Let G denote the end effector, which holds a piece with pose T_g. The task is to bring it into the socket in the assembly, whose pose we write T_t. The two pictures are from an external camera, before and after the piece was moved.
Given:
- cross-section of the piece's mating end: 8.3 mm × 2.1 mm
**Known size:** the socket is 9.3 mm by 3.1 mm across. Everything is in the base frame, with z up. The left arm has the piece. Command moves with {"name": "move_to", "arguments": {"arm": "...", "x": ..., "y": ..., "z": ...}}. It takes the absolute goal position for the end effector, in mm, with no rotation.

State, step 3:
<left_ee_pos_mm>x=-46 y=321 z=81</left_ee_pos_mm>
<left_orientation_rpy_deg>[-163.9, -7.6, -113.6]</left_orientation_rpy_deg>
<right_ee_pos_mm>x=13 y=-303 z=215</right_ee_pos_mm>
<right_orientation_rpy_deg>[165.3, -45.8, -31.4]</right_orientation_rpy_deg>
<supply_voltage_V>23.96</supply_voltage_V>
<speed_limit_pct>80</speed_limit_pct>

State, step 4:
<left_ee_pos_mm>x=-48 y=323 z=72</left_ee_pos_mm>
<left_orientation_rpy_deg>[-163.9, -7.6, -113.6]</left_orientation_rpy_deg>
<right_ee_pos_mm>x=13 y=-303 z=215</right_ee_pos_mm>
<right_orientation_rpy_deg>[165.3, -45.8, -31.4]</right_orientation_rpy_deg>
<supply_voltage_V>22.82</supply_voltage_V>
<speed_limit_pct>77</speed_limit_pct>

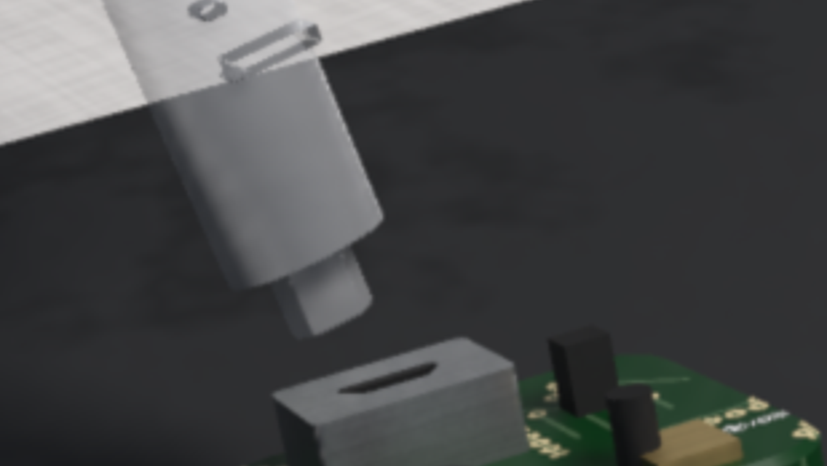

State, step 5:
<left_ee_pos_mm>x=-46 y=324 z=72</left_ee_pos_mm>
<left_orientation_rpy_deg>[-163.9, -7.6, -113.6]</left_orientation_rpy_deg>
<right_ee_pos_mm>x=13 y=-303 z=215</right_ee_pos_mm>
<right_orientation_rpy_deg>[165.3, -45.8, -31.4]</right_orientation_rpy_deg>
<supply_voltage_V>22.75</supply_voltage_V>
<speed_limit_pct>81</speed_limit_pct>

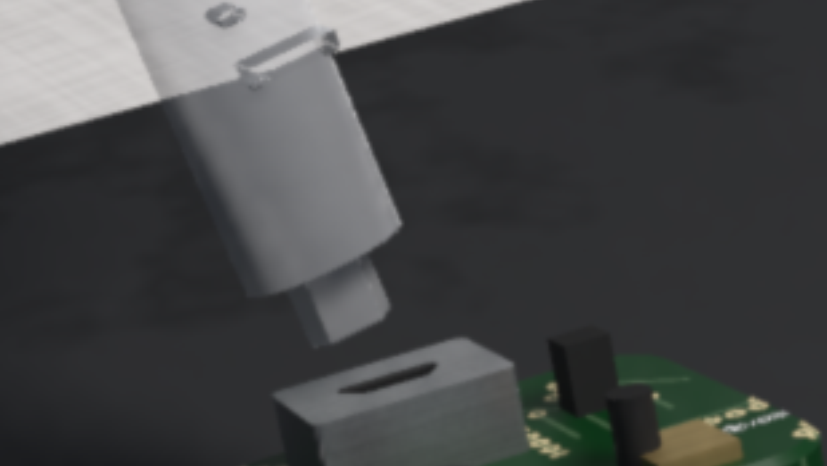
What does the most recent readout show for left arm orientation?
[-163.9, -7.6, -113.6]
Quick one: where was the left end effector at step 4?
x=-48 y=323 z=72
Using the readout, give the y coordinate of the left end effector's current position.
324 mm
